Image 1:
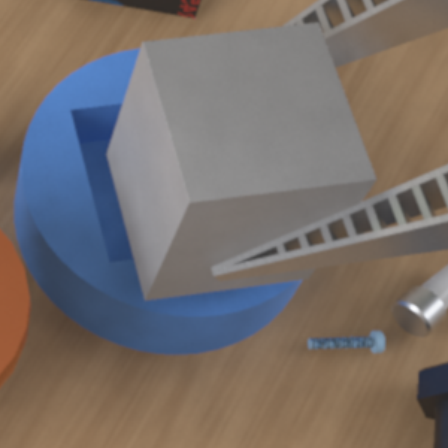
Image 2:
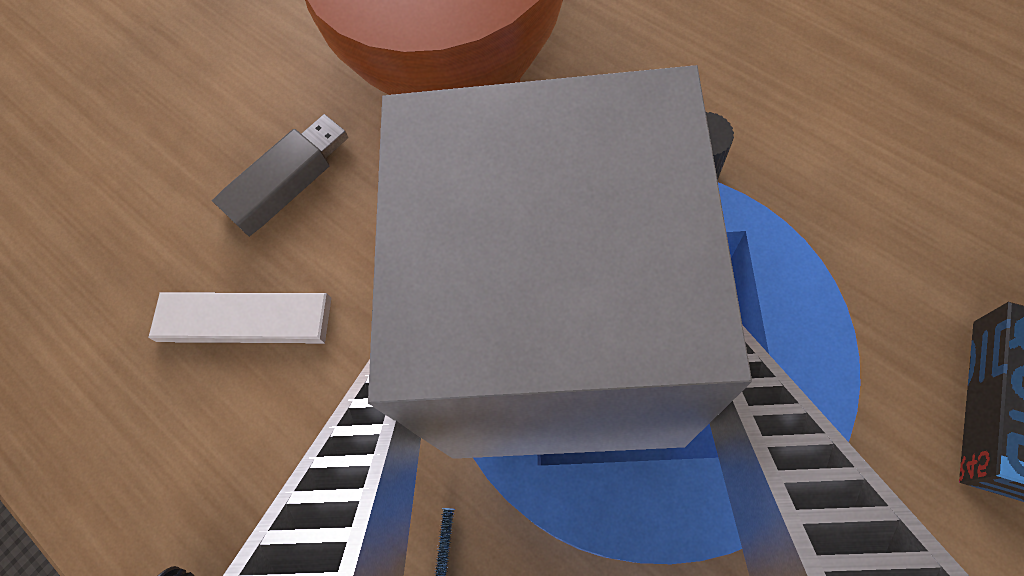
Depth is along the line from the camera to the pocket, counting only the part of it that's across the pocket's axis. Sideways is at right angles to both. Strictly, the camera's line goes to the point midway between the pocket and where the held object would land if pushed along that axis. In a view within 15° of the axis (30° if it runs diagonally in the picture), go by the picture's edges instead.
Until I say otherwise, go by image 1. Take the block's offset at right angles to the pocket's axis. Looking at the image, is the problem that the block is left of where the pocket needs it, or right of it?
It's right of it.

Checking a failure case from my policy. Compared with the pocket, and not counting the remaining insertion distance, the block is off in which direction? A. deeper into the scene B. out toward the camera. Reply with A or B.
B

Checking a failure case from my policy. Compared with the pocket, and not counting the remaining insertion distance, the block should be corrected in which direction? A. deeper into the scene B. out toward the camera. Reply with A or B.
A

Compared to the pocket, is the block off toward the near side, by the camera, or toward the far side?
Toward the near side, 18 mm.
